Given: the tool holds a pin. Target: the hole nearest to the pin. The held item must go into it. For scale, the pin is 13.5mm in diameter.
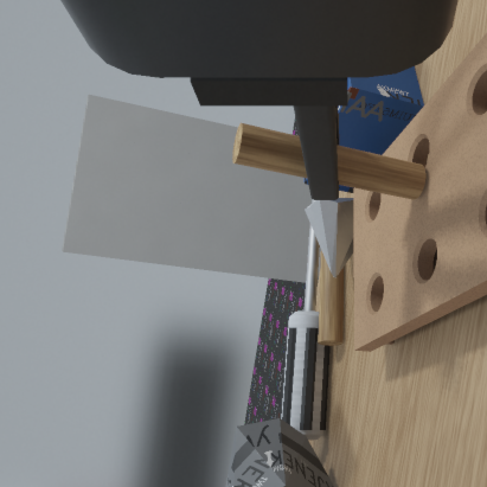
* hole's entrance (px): [418, 156]
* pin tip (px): [416, 181]
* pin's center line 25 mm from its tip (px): [355, 168]
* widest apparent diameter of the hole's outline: 39 px
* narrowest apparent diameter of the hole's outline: 17 px
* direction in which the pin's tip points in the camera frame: [0.91, 0.15, 0.38]
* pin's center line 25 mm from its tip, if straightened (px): [354, 168]
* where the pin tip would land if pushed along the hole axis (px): [420, 182]

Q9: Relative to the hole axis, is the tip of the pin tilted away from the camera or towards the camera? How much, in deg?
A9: 1.4° away

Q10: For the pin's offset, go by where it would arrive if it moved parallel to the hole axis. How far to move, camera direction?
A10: 7.4 mm away from the camera.

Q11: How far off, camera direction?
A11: 7.4 mm too close to the camera.
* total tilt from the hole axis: 1.4°
